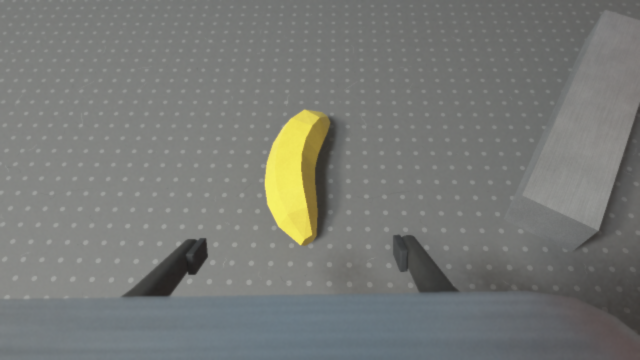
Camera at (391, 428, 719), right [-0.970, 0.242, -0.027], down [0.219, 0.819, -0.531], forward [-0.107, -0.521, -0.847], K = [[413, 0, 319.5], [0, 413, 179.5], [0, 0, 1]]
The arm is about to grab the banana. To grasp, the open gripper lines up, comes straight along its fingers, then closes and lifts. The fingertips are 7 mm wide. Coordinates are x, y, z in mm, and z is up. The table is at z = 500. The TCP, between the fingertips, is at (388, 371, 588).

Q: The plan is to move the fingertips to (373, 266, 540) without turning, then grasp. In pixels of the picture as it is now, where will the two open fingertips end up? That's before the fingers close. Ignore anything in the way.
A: (236, 109) and (345, 106)

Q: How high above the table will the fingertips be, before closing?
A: 40 mm

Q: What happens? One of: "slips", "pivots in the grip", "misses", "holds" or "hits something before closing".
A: misses
